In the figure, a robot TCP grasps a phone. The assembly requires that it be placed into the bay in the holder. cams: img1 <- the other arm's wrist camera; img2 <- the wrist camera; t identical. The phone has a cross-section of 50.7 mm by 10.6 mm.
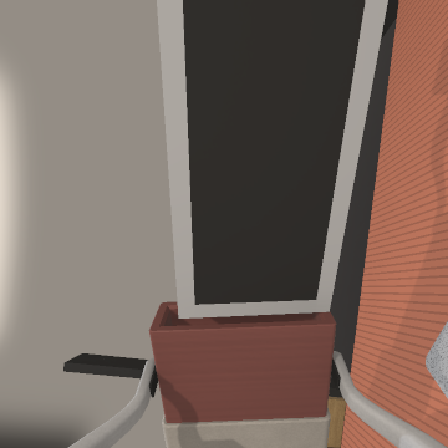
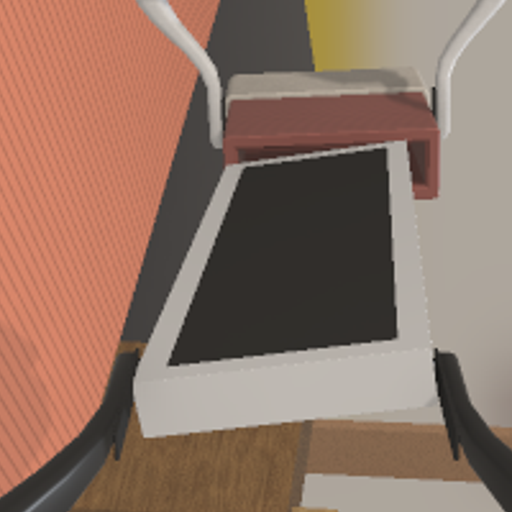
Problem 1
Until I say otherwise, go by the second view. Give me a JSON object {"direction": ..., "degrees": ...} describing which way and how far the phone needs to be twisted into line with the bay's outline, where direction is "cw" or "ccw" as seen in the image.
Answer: {"direction": "cw", "degrees": 7}
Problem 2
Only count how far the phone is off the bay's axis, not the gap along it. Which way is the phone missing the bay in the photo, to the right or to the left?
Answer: It's missing it to the left.
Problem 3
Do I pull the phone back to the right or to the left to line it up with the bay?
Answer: right
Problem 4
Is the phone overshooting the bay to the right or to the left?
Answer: left
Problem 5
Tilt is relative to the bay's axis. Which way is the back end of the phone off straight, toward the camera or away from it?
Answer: Toward the camera, by 3°.
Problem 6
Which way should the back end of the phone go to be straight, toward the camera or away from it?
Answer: Away from the camera, by 3°.
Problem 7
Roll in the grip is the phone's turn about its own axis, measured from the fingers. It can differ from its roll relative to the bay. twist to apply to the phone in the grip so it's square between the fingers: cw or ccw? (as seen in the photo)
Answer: cw
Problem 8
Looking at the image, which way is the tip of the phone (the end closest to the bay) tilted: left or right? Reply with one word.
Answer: right
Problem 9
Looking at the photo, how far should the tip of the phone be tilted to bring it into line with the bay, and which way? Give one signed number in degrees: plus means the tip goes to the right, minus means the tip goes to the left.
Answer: -4°
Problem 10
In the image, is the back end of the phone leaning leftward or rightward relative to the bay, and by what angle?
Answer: Leftward, 4°
